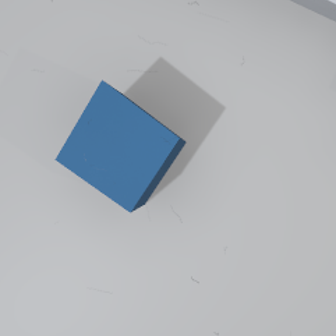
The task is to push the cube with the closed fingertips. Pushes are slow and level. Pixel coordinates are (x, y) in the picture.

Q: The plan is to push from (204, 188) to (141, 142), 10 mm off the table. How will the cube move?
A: It slides, and turns counterclockwise by about 35° (seen from above).
